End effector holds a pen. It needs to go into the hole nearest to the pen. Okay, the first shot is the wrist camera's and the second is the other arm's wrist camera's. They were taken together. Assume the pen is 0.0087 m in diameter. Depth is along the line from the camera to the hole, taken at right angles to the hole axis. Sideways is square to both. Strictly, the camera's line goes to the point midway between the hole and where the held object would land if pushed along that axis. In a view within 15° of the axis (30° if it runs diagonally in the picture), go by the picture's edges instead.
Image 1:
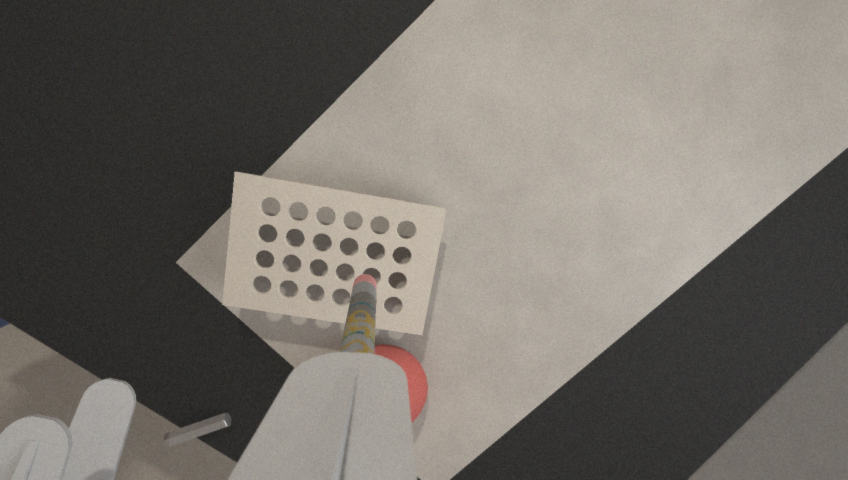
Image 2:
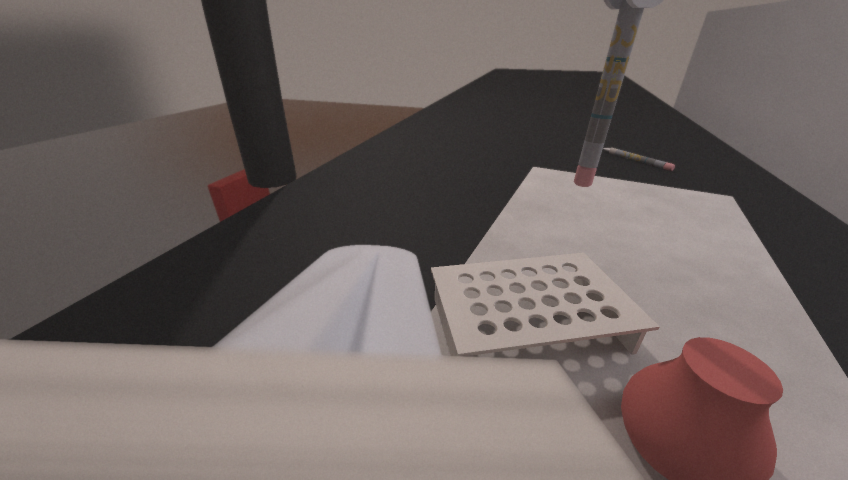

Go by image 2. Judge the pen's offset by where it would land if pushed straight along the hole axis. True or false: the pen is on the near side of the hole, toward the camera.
False

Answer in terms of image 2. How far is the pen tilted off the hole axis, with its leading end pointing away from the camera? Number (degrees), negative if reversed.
-3

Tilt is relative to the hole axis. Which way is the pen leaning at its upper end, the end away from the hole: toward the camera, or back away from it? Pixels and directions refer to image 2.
Back away from it

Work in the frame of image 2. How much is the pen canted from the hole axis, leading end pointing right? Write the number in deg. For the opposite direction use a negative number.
-1
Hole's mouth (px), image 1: (375,251)
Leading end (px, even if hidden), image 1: (365,284)
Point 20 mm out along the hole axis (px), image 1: (372,262)
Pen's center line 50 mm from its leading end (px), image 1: (358,338)
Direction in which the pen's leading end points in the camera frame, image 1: [-0.09, -0.20, 0.98]
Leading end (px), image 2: (582,184)
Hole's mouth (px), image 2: (560,282)
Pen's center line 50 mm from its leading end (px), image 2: (612,75)
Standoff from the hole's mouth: 60.8 mm
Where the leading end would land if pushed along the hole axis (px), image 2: (557,280)
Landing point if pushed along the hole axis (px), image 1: (375,246)
